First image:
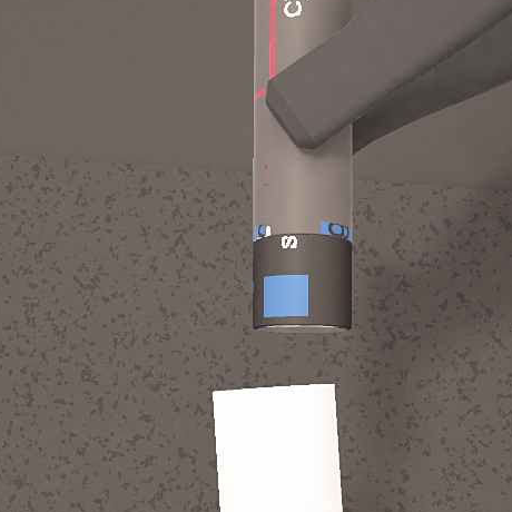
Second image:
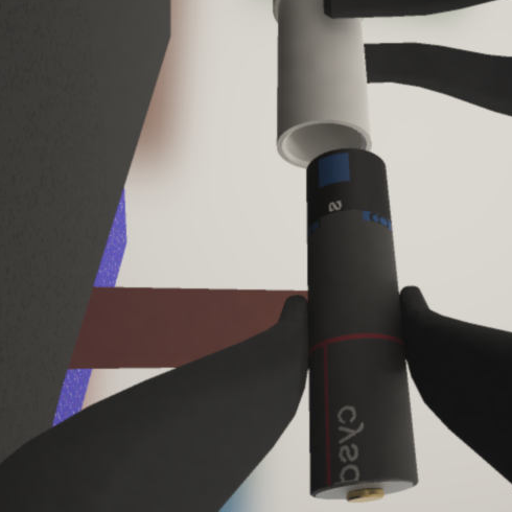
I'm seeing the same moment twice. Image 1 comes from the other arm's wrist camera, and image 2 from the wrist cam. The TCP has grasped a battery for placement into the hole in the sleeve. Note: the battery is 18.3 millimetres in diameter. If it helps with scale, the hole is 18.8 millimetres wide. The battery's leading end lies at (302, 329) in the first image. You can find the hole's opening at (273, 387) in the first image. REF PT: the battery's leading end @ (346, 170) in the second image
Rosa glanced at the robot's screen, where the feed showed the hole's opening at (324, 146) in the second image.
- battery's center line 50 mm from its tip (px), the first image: (303, 60)
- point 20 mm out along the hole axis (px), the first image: (267, 283)
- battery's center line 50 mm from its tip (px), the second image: (359, 397)
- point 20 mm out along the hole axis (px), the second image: (327, 220)
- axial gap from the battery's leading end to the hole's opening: 10 mm
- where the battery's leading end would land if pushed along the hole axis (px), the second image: (344, 132)
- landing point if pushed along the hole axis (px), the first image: (305, 386)
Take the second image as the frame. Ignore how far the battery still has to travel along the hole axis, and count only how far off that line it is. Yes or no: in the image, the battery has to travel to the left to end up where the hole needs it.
Yes
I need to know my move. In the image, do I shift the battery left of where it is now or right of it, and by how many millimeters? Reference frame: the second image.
Left of it, 5 mm
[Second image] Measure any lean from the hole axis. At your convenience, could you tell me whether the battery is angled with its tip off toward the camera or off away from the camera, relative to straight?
Away
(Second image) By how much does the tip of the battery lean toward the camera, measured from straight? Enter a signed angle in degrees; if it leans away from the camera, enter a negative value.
-4°
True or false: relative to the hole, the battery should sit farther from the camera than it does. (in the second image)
True
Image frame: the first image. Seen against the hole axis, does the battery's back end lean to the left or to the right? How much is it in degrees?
right, 4 degrees
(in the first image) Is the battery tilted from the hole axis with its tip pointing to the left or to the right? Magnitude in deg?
left, 4 degrees
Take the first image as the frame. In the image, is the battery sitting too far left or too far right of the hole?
Right
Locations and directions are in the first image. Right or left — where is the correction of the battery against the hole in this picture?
Left
